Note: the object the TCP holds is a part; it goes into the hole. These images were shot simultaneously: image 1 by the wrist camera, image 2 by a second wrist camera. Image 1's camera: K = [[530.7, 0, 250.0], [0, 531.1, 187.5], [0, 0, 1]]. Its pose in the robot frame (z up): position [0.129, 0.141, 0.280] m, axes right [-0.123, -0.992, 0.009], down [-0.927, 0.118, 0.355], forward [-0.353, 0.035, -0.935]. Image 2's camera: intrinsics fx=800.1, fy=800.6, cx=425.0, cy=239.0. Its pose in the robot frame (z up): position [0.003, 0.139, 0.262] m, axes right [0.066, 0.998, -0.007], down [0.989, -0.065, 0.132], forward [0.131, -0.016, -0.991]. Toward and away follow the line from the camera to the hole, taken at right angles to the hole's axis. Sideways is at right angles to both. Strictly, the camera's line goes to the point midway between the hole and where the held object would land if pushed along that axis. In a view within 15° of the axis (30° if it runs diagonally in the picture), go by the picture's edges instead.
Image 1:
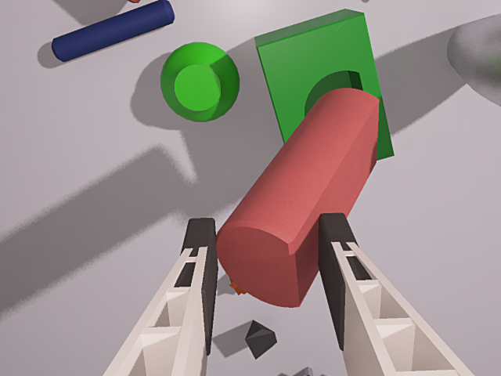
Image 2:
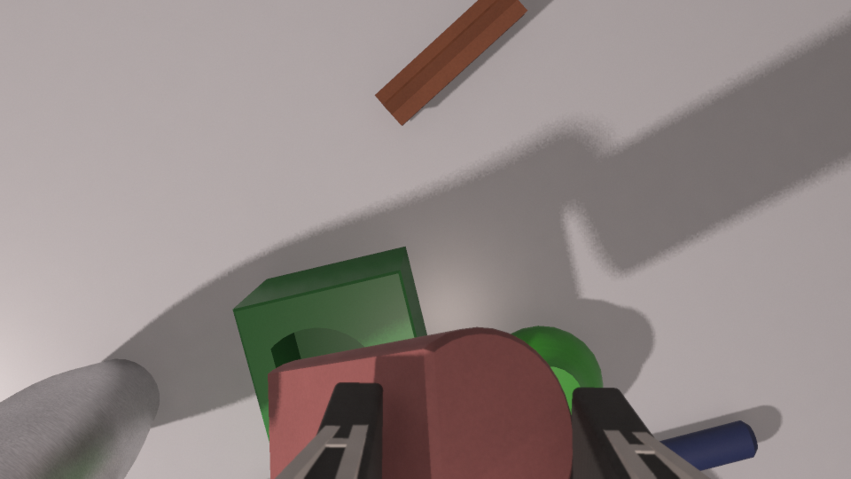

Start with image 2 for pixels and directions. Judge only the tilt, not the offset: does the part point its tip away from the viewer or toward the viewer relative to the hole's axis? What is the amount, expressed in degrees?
Away, 30°
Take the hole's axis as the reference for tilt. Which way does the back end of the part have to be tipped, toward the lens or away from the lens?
Away from the lens
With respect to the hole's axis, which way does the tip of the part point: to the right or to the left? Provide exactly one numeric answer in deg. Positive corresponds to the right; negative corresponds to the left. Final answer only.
-19
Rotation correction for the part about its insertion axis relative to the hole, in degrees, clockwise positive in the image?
-15
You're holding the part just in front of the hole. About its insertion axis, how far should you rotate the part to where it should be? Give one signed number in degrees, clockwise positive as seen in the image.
-15°
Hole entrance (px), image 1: [344, 110]
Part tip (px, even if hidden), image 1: [353, 126]
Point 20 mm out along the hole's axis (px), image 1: [352, 121]
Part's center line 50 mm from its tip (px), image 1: [303, 206]
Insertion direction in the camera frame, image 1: [-0.01, -0.36, 0.93]
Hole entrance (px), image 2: [319, 390]
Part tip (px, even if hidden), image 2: [308, 432]
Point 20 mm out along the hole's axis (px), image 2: [308, 415]
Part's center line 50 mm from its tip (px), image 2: [402, 436]
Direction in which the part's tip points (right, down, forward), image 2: [-0.48, 0.19, 0.86]
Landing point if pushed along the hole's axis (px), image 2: [324, 392]
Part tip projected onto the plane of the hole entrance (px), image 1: [340, 109]
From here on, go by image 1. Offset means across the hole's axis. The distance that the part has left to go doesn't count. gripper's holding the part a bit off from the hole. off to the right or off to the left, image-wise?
to the left
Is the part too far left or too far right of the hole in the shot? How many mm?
Left, 1.6 mm
